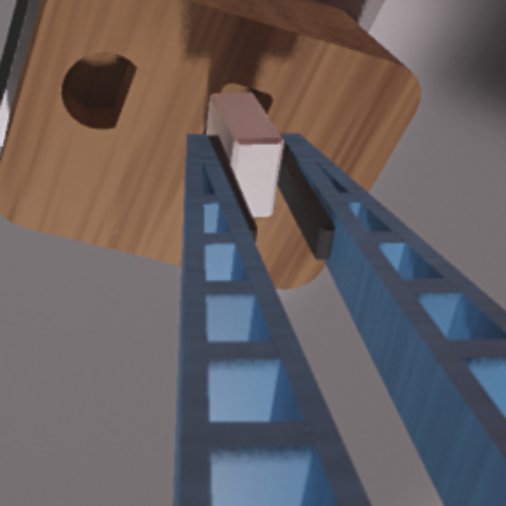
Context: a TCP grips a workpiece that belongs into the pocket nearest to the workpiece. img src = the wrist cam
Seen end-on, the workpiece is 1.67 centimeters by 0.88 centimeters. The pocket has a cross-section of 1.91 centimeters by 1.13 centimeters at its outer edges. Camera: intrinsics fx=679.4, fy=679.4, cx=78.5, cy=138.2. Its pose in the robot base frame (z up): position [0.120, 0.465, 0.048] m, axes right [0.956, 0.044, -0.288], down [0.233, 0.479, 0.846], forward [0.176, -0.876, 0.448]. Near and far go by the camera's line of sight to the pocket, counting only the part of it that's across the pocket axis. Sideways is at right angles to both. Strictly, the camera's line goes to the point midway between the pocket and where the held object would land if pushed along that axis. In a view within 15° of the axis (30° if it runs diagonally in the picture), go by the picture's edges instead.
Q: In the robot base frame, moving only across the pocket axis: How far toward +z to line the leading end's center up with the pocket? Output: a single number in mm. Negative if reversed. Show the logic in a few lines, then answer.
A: Move to the right ≈ 1.1 mm, along [0.73, 0.03, -0.68]
Move away from the viewer ≈ 2.8 mm, along [0.68, 0.03, 0.73]
z: 1.1 × -0.68 + 2.8 × 0.73 = 1.3 mm
So: 1.3
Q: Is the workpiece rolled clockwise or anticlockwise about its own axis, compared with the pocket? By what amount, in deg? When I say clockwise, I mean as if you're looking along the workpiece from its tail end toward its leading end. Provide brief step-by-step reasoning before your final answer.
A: Across its leading end, its midline runs from (209, 128) to (244, 127)
Matched to the pocket, that would run from (211, 124) to (242, 132)
So it's rolled about 17° anticlockwise
So: Anticlockwise, 17°
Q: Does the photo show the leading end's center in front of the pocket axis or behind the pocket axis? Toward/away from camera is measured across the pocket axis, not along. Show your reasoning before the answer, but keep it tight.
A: Leading end at (227, 128), pocket at (233, 128)
Gap along the axis ≈ 4.1 mm
Pushed straight in, it lands at (223, 119)
Its miss has a component of 11.7 px toward the viewer
Scale that way ≈ 4.15 px/mm
Offset = 11.7 / 4.15 = 2.8 mm
So: In front
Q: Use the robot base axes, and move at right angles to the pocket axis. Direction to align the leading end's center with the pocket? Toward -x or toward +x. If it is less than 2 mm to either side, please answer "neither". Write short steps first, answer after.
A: Move to the right ≈ 1.1 mm, along [0.73, 0.03, -0.68]
Move away from the viewer ≈ 2.8 mm, along [0.68, 0.03, 0.73]
x: 1.1 × 0.73 + 2.8 × 0.68 = 2.7 mm
So: +x
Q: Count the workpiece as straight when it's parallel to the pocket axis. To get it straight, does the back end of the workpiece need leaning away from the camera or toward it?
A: Toward the camera
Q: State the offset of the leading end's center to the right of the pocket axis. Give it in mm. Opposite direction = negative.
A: -1.1
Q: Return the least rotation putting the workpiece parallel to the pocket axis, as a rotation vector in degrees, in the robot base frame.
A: [0, 0, 3]
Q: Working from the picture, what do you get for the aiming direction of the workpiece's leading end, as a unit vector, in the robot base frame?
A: [-0.01, -1.00, 0.00]
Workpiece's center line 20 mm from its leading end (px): (254, 180)
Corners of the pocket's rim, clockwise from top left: (225, 81), (276, 95), (239, 171), (191, 158)
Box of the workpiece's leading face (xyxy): [206, 94, 248, 160]
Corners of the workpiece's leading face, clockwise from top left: (213, 95), (248, 94), (240, 159), (206, 160)
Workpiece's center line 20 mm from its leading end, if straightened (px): (248, 179)
